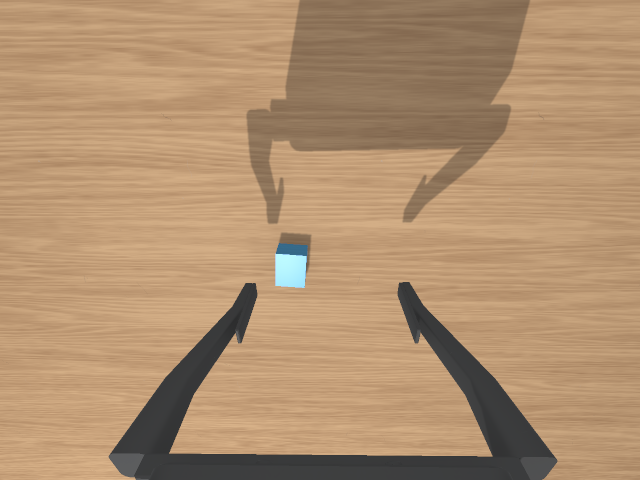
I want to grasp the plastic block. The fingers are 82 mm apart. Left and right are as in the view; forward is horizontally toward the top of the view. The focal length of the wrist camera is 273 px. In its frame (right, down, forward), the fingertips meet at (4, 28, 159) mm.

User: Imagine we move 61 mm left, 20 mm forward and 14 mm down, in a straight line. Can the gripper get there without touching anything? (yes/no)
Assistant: yes

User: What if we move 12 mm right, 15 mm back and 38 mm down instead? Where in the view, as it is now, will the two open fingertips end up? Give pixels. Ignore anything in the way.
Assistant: (286, 273) and (399, 272)

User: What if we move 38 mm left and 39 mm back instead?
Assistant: (205, 335) and (331, 335)

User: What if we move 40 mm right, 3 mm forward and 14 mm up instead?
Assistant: (324, 301) and (480, 301)
